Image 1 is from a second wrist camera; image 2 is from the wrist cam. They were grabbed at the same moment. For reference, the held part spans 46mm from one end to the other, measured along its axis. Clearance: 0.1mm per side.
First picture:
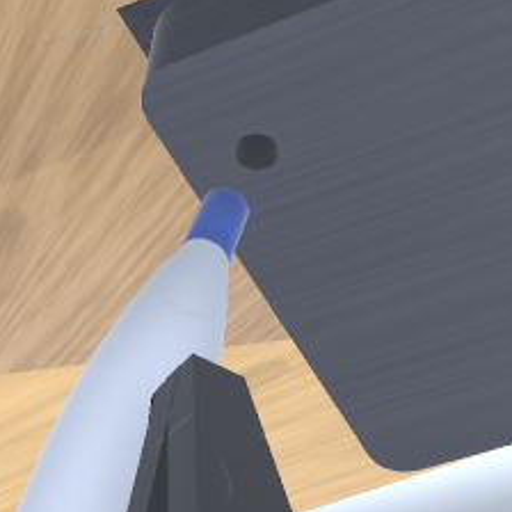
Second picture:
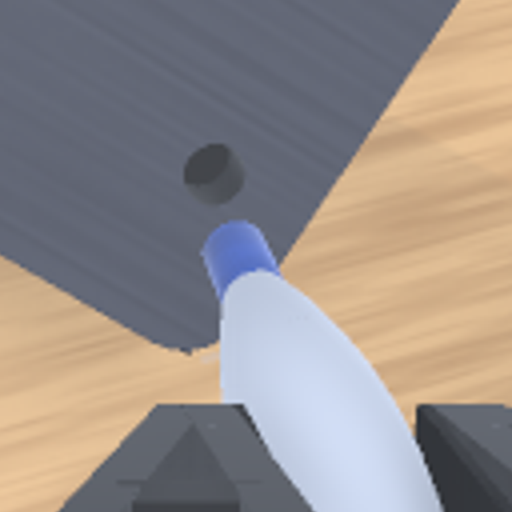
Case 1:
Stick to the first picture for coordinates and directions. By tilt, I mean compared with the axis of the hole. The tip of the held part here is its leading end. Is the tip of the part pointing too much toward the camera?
No

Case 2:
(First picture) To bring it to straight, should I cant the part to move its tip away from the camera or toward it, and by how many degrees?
Tip toward the camera, 4.2°

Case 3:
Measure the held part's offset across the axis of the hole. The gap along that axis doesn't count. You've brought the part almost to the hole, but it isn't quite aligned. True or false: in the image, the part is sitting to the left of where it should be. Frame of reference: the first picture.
True

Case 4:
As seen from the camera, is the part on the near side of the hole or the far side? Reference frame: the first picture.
near

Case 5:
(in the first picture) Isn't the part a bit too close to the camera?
Yes

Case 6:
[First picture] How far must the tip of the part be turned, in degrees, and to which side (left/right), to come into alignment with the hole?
12.1 degrees, left

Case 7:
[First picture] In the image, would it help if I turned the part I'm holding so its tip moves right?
No
